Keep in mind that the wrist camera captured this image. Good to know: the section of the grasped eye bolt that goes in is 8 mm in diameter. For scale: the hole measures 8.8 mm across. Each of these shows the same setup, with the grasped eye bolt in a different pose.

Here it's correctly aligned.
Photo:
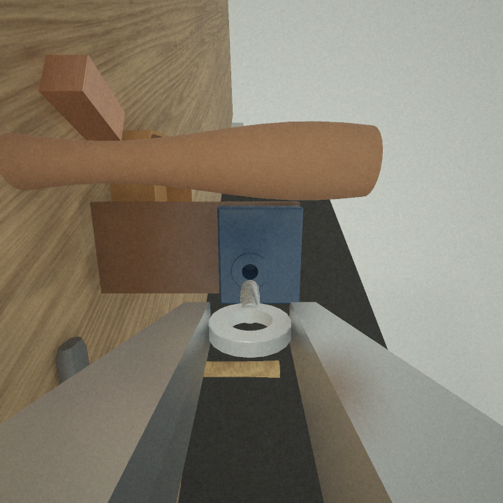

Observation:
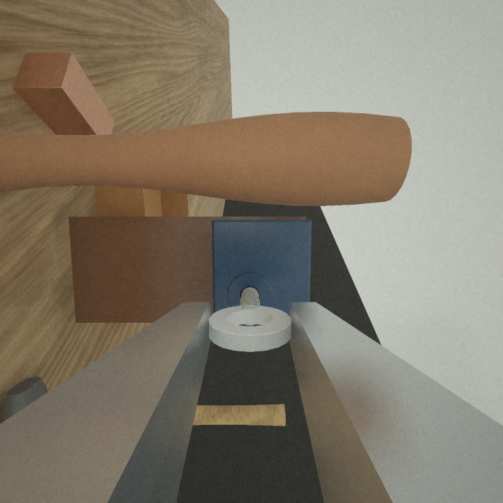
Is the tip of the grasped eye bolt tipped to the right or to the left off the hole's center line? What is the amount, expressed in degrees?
0°
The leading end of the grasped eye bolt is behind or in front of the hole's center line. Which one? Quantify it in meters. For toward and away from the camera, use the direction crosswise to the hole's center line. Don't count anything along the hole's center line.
In front, 0.0001 m
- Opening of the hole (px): (249, 295)
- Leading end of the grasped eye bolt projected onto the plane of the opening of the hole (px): (250, 295)
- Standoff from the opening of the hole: 0.0002 m

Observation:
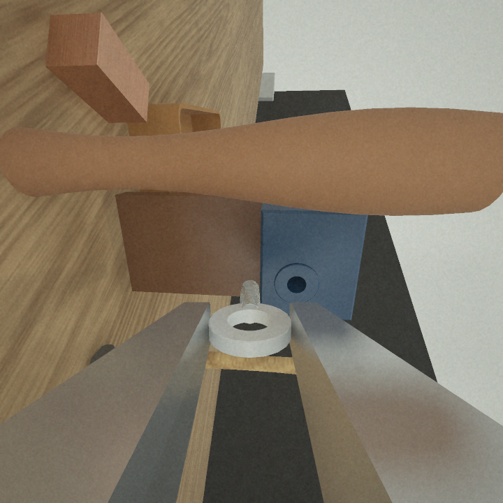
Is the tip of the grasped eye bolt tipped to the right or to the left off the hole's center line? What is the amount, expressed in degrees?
Left, 6°
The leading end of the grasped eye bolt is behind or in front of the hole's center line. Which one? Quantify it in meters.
In front, 0.0004 m
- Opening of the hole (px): (296, 284)
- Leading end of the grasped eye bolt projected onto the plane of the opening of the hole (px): (251, 282)
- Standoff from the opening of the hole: 0.0054 m

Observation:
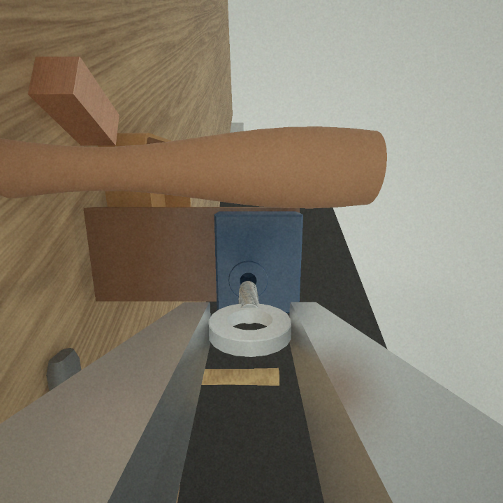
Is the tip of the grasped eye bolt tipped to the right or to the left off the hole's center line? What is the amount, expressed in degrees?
Left, 1°
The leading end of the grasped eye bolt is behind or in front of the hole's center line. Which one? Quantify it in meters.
In front, 0.0026 m
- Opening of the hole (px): (248, 280)
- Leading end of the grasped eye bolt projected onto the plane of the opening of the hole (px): (248, 276)
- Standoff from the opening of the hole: 0.0189 m
